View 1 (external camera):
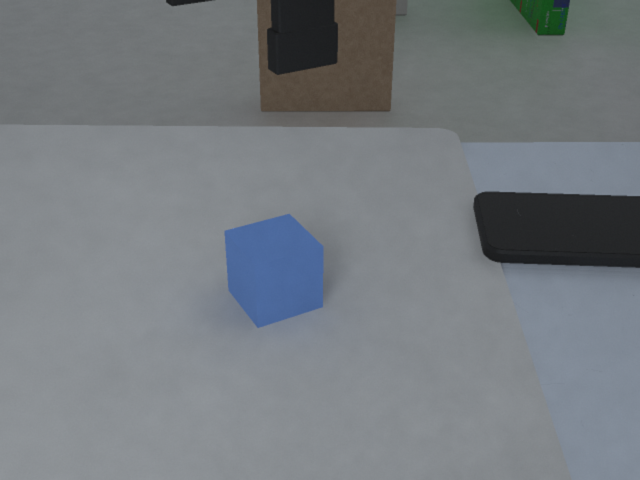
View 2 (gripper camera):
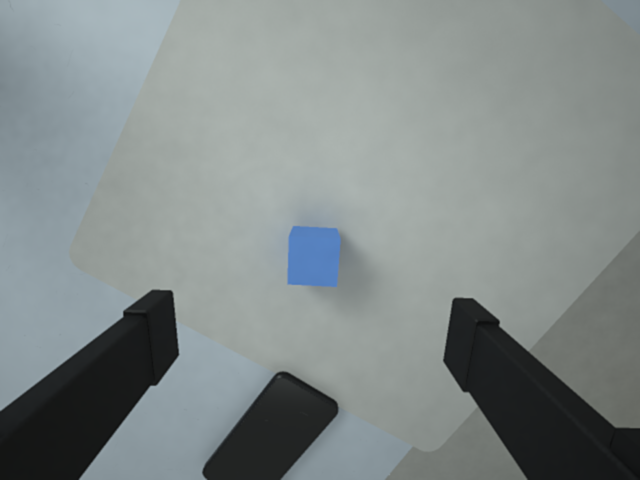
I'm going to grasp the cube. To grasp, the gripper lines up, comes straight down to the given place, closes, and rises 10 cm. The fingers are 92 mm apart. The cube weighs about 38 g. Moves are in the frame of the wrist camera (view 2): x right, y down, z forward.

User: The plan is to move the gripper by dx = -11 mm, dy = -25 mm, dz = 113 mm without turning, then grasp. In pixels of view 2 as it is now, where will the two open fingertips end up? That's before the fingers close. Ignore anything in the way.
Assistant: [238, 245] and [363, 248]

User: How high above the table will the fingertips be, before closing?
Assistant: 19 mm

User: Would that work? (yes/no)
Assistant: yes

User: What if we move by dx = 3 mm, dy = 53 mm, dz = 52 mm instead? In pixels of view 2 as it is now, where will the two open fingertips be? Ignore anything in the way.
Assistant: [232, 397] and [409, 401]

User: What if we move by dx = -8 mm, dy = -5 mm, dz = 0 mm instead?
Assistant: [154, 308] and [424, 315]

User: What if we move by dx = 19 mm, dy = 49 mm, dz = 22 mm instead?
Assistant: [247, 426] and [469, 431]

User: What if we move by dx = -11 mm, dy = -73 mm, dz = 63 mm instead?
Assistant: [213, 159] and [378, 164]

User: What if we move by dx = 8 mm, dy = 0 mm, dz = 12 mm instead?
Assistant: [214, 314] and [454, 320]

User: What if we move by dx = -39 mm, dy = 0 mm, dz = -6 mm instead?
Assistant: [44, 329] and [333, 336]
